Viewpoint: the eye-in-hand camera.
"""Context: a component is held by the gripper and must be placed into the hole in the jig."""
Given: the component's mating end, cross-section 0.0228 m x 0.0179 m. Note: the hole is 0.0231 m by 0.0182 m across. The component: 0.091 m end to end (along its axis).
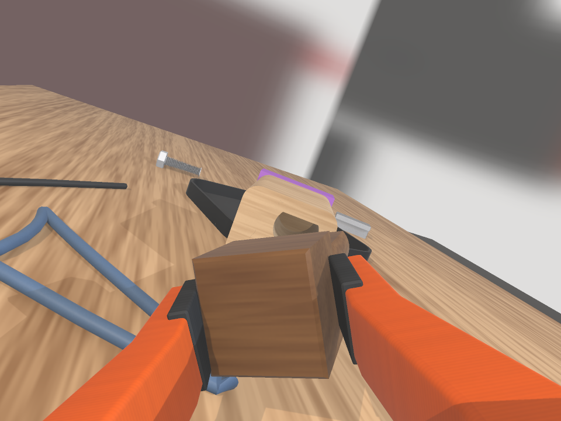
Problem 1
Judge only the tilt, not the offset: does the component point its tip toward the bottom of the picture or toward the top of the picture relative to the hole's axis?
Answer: Down
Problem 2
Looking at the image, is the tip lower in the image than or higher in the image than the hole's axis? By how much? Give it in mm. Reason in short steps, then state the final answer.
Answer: Tip at [325, 246], hole at [295, 230]
Gap along the axis ≈ 9.5 mm
Pushed straight in, it lands at [324, 240]
Its miss has a component of 9.8 px toward the bottom of the picture
Scale that way ≈ 1.93 px/mm
Offset = 9.8 / 1.93 = 5.1 mm
Answer: Lower, 5.1 mm
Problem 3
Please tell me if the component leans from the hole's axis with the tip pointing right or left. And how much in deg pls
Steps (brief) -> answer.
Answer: Tip at [325, 246]
50 mm back along its center line: [298, 273]
If it were straight, that would be at [332, 286]
The difference has a component of 34.5 px left
At about 2.87 px/mm, that's 34.5 / 2.87 = 12.0 mm
Its tail end leans asin(12.0 / 50) = 14° that way, so its tip points right
Answer: Right, 14°
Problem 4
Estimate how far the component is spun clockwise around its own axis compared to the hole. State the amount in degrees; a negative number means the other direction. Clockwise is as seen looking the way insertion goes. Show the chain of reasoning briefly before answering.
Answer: Across its tip, its midline runs from [322, 227] to [327, 264]
Matched to the hole, that would run from [332, 229] to [318, 262]
So it's rolled about 31° counterclockwise
Answer: -31
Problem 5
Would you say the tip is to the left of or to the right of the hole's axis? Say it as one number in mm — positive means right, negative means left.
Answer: 14.3
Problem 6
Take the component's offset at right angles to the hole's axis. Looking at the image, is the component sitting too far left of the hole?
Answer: No
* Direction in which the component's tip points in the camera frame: [0.31, -0.10, 0.95]
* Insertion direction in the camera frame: [0.07, -0.19, 0.98]
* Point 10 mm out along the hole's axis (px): [295, 235]
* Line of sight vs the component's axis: 16°
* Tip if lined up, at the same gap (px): [295, 235]
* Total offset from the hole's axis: 15.2 mm
